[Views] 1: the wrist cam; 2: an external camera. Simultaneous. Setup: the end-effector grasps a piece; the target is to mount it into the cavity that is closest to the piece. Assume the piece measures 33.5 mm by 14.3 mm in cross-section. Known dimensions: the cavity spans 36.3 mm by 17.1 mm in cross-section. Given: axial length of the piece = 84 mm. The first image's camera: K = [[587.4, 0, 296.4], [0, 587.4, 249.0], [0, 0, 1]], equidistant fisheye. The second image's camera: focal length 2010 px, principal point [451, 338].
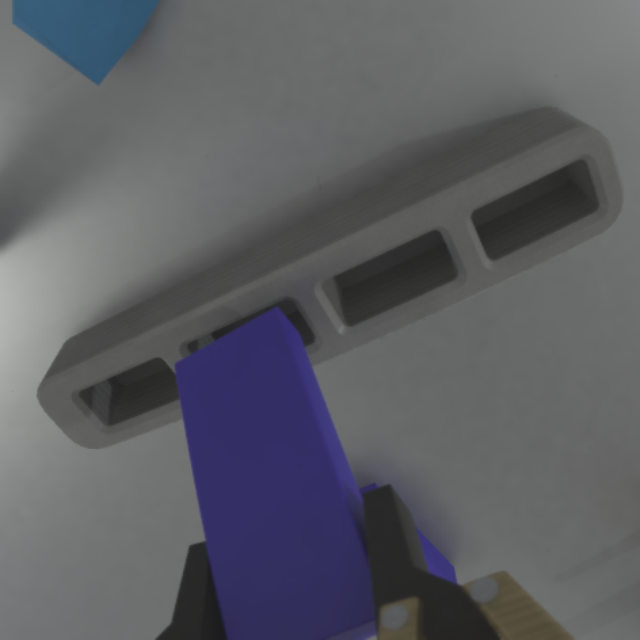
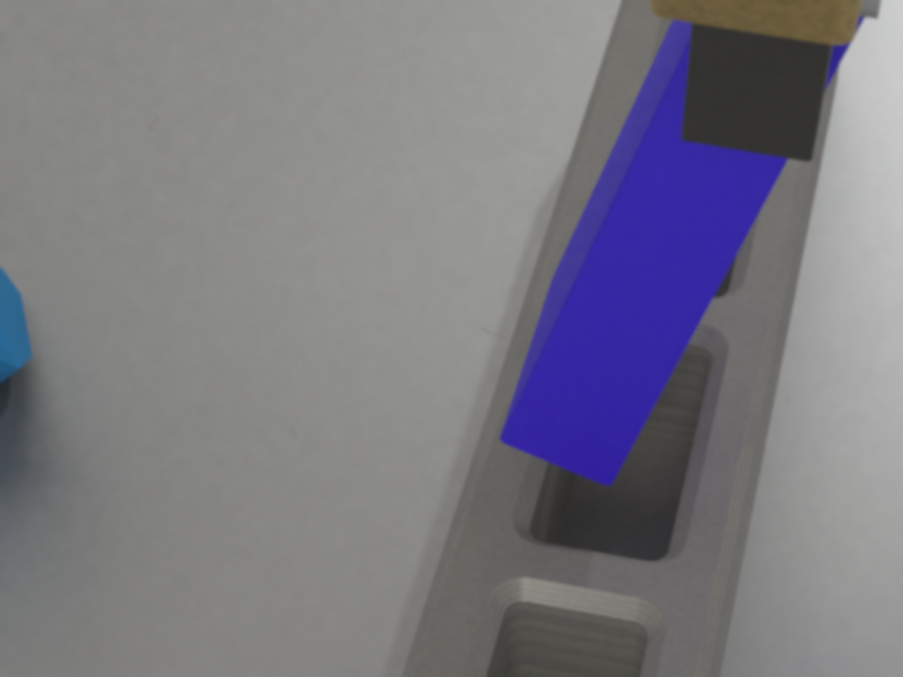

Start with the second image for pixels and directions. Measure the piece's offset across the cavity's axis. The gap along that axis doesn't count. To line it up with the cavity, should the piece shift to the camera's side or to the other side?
the camera's side

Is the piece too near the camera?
No

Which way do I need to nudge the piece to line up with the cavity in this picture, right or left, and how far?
Right, 5.6 mm

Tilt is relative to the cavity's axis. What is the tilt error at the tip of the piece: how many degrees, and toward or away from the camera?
5° toward the camera

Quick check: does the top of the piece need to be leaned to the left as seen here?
Yes.
